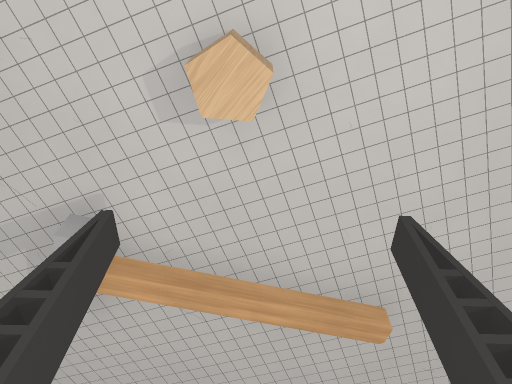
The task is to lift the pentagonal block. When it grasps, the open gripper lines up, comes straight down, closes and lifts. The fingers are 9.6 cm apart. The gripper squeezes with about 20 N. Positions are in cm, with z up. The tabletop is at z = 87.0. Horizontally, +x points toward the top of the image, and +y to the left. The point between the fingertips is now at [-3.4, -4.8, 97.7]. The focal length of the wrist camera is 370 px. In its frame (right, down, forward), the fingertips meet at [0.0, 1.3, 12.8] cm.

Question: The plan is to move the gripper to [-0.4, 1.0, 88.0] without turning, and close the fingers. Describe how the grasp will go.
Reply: A finger hits the pentagonal block on the way in.
